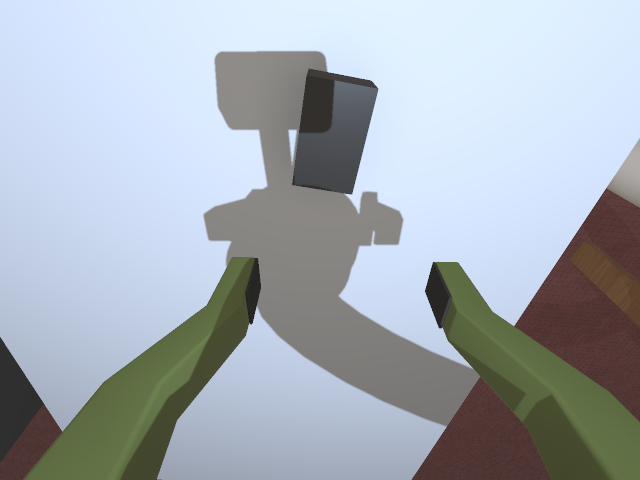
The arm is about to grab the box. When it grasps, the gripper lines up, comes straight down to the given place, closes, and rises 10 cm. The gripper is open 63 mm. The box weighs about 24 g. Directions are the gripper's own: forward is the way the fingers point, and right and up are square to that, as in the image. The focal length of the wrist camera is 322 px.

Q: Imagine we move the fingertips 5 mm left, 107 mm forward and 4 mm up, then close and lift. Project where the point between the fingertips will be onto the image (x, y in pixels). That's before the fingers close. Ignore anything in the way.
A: [328, 161]

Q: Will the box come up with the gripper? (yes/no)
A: no

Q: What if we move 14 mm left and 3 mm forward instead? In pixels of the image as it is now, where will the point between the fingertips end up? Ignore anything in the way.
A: [306, 269]

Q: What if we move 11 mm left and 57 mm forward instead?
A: [317, 203]

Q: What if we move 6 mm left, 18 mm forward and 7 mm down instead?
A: [326, 259]

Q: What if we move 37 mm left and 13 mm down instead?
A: [247, 298]
